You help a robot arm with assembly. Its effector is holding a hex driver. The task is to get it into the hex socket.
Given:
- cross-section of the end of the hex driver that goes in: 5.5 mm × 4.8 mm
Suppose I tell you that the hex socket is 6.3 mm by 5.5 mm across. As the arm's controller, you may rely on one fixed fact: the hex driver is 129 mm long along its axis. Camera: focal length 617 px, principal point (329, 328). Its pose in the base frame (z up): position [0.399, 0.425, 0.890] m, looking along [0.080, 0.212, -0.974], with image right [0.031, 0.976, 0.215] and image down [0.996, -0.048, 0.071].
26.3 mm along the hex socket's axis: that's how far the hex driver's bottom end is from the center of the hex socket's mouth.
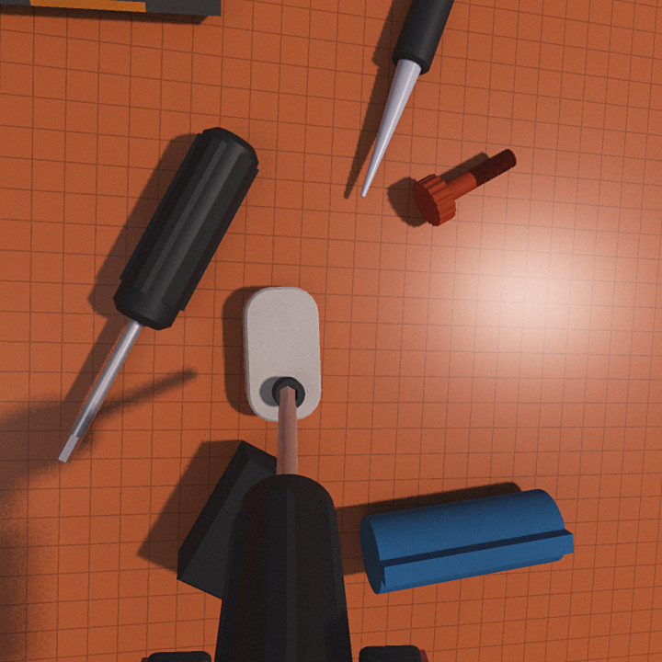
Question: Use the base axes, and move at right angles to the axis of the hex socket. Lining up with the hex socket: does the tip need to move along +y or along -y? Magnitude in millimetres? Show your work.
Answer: Move right ≈ 4.8 mm, along [0.03, 1.00, 0.00]
Move down in the image ≈ 5.5 mm, along [1.00, -0.03, 0.00]
y: 4.8 × 1.0 + 5.5 × -0.03 = 4.6 mm
Answer: 4.6 mm +y
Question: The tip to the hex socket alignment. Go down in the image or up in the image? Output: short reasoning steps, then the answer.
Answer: Tip at (287, 393), hex socket at (290, 394)
Gap along the axis ≈ 26.3 mm
Pushed straight in, it lands at (276, 380)
Its miss has a component of 14.9 px up in the image
Scale that way ≈ 2.73 px/mm
Offset = 14.9 / 2.73 = 5.5 mm
Answer: down
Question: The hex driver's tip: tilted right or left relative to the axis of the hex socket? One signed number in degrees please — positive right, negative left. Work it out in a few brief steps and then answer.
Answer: Tip at (287, 393)
50 mm back along its center line: (287, 490)
If it were straight, that would be at (318, 429)
The difference has a component of 29.5 px left
At about 4.07 px/mm, that's 29.5 / 4.07 = 7.2 mm
Its tail end leans asin(7.2 / 50) = 8° that way, so its tip points right
Answer: 8
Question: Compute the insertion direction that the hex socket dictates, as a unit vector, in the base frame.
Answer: [0.00, 0.00, -1.00]
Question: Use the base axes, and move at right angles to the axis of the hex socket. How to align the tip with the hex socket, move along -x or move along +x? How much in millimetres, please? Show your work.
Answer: Move right ≈ 4.8 mm, along [0.03, 1.00, 0.00]
Move down in the image ≈ 5.5 mm, along [1.00, -0.03, 0.00]
x: 4.8 × 0.03 + 5.5 × 1.0 = 5.6 mm
Answer: 5.6 mm +x
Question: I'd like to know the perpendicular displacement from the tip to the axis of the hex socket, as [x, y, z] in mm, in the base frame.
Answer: [5.6, 4.6, 0.0]
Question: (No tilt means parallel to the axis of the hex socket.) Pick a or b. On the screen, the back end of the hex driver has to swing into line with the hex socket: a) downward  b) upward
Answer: b
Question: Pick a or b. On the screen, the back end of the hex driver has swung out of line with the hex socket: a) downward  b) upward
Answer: a
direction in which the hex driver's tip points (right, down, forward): [-0.06, -0.38, 0.92]
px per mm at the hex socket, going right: 2.7
